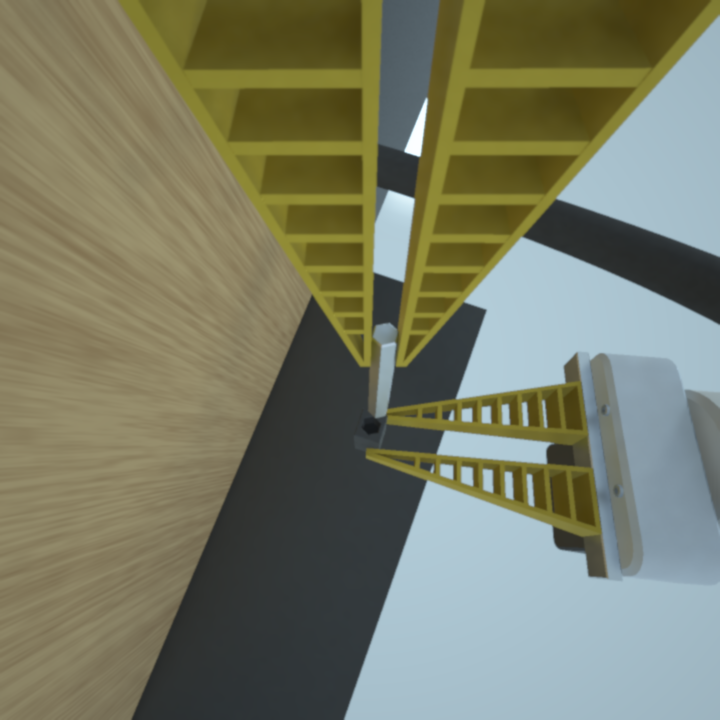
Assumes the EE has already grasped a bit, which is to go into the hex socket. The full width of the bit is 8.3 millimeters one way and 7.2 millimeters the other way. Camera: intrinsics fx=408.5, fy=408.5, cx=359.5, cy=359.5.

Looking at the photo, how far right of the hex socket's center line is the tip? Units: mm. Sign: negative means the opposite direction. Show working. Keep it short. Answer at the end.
Tip at (377, 409), hex socket at (371, 425)
Gap along the axis ≈ 13.3 mm
Pushed straight in, it lands at (377, 419)
Its miss has a component of 5.8 px right
Scale that way ≈ 2.28 px/mm
Offset = 5.8 / 2.28 = 2.5 mm
=> 2.5
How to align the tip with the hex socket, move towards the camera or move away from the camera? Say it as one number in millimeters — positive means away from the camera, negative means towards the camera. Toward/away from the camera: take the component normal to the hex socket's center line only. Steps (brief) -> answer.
Tip at (377, 409), hex socket at (371, 425)
Gap along the axis ≈ 13.3 mm
Pushed straight in, it lands at (377, 419)
Its miss has a component of 6.6 px away from the camera
Scale that way ≈ 2.2 px/mm
Offset = 6.6 / 2.2 = 3.0 mm
=> -3.0
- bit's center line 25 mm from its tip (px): (380, 385)
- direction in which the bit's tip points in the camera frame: [0.01, 0.45, 0.89]
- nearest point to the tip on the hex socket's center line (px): (371, 415)
